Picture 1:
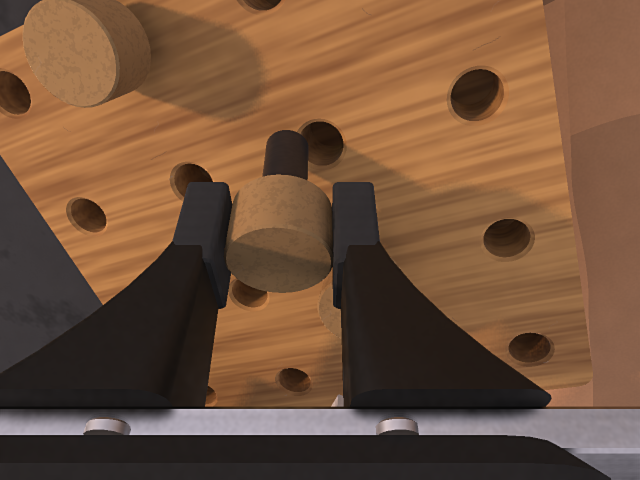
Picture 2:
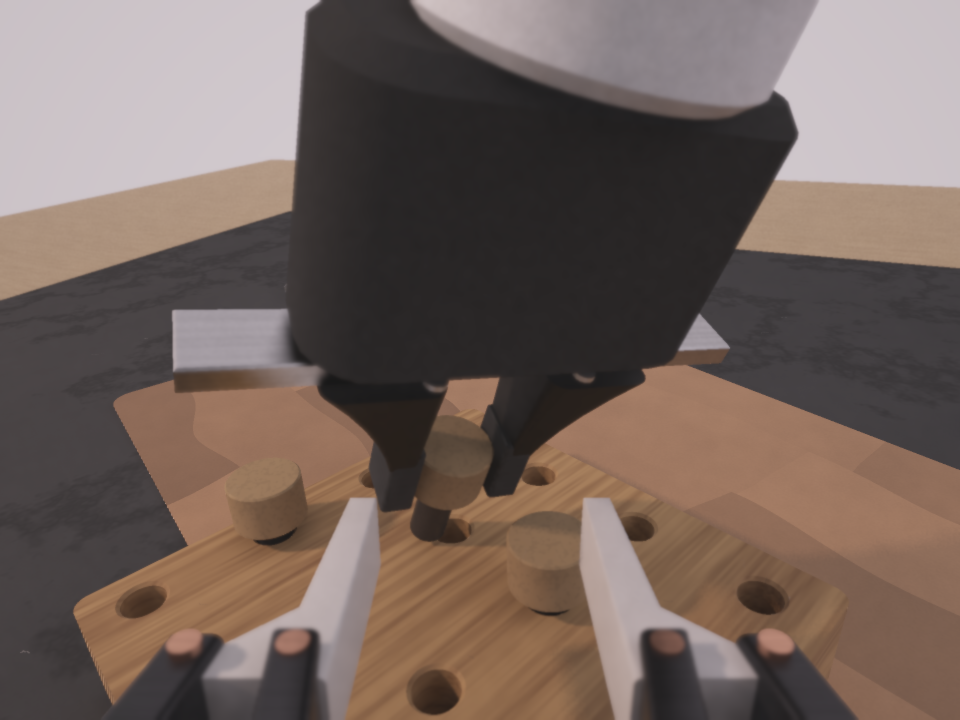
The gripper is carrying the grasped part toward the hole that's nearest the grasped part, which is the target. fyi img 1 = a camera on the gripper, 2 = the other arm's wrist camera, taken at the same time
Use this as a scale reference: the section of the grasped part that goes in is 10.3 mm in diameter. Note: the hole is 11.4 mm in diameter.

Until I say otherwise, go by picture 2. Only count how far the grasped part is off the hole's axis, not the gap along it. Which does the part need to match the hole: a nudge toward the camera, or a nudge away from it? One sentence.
It needs a nudge away from the camera.
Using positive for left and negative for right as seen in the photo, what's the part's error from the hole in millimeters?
+7.2 mm
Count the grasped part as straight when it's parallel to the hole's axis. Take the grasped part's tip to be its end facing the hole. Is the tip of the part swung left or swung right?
It's swung left.
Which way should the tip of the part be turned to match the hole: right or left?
Right
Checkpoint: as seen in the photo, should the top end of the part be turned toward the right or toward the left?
left
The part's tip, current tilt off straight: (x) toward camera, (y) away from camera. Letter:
y
